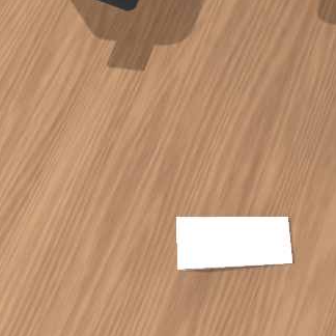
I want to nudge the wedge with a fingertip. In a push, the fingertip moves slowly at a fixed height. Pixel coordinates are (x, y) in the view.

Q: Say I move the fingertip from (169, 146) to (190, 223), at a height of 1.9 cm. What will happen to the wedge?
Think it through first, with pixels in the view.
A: In the view, it goes mostly down.
The center of mass is at (221, 243).
The push's line passes left of the center of mass.
Pushing down, left of the center of mass, turns it counterclockwise.
Answer: It slides, and turns counterclockwise by about 15° (seen from above).
